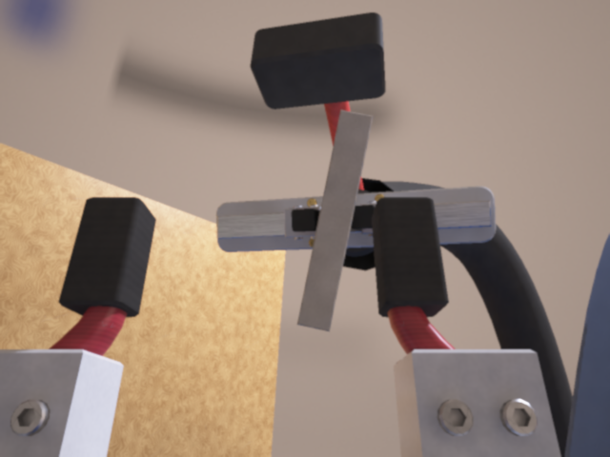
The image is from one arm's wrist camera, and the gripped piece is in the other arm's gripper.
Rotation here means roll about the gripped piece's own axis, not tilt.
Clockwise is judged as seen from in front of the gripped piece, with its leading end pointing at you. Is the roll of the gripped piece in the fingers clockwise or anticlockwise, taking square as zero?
clockwise
